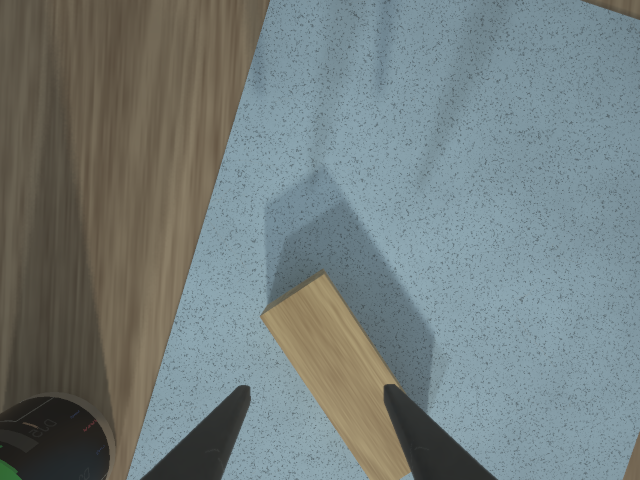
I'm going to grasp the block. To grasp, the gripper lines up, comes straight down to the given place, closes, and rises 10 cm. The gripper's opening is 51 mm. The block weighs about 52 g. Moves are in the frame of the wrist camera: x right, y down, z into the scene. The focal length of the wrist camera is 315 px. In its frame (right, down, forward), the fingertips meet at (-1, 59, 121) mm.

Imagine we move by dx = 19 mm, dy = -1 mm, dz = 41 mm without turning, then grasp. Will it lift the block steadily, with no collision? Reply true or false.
false
